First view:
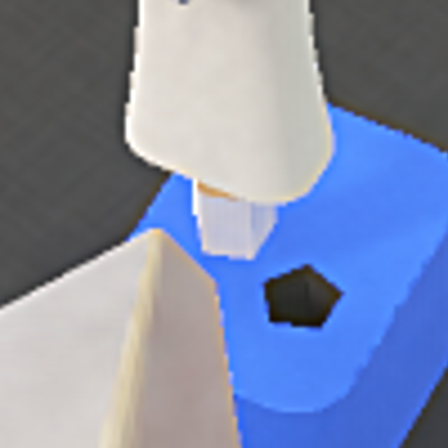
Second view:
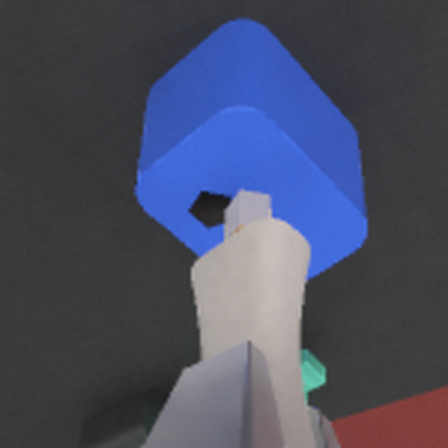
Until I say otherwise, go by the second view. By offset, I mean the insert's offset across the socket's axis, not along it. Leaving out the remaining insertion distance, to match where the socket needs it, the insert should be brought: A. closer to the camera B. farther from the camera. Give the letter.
B

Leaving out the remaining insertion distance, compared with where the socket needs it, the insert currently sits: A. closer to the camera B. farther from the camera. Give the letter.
A

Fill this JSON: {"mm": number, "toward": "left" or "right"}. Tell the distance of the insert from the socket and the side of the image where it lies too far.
{"mm": 6.2, "toward": "right"}

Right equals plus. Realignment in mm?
-6.2 mm

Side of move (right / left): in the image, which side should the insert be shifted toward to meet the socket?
Left
